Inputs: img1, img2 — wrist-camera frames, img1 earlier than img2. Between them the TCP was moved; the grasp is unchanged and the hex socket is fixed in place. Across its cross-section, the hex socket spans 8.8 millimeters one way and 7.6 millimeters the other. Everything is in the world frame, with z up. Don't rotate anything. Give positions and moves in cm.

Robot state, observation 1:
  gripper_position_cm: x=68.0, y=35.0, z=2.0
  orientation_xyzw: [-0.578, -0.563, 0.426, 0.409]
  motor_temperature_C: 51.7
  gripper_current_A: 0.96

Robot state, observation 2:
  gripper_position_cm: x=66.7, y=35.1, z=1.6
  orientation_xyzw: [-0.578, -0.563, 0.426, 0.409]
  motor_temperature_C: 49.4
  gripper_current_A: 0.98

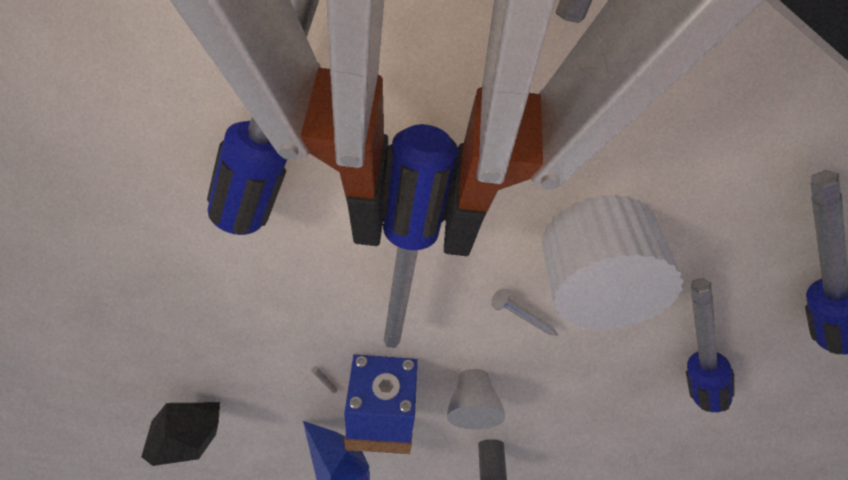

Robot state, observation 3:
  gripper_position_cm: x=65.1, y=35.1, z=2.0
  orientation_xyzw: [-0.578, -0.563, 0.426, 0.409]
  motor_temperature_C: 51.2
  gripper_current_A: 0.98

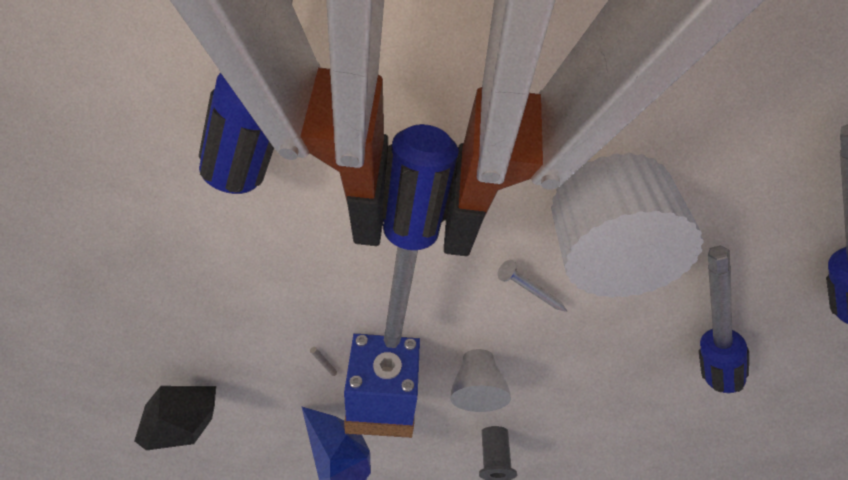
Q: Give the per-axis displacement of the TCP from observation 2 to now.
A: x=-1.6, y=0.0, z=0.4
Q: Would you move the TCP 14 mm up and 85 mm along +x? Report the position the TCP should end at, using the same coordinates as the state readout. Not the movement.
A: x=73.6, y=35.1, z=3.4
